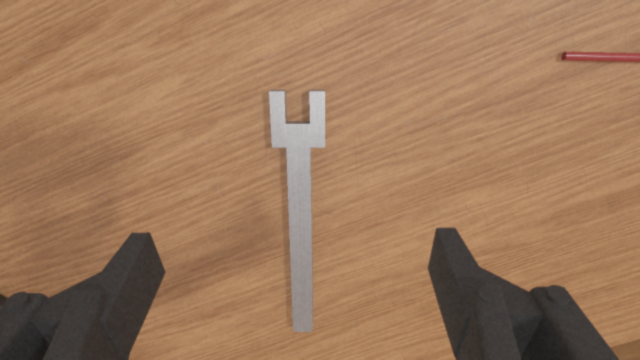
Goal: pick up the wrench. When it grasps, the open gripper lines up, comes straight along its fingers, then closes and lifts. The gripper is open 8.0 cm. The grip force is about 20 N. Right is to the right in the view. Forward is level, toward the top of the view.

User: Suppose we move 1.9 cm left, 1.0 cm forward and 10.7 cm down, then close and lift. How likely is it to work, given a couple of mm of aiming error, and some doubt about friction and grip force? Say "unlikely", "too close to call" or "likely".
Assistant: likely

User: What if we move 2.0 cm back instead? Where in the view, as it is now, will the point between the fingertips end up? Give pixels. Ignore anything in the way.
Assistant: (295, 306)

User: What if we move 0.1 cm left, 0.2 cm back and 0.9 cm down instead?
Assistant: (292, 241)

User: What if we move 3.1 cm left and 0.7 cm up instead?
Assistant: (179, 264)

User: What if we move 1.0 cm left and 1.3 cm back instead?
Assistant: (262, 288)

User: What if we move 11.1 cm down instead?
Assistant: (308, 147)

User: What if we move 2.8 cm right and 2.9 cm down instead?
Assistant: (375, 209)

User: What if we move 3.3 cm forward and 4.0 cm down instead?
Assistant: (300, 114)
